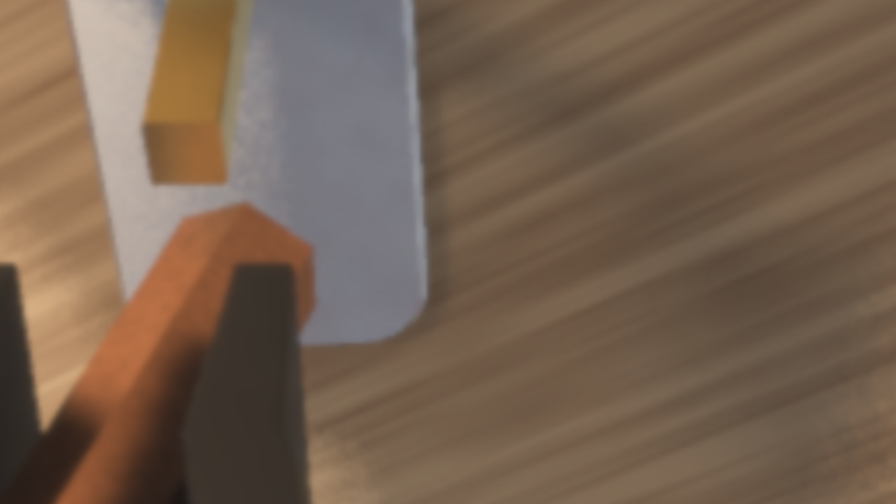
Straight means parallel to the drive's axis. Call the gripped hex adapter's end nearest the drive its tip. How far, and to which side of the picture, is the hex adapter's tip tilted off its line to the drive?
17° to the right
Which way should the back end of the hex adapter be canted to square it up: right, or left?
It should be canted right.
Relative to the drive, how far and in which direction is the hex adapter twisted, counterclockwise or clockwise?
It's twisted 3° clockwise.
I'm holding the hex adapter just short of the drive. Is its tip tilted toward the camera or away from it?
Toward the camera.
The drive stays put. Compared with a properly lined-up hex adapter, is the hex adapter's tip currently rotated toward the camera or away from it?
The tip is rotated 5° toward the camera.
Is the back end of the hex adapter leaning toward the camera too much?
No
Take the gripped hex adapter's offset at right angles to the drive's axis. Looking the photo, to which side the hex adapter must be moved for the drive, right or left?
Left
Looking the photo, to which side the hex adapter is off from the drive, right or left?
Right
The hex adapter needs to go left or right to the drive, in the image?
Left
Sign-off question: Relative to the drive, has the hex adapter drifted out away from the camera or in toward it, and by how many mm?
Out away from the camera, 8.4 mm
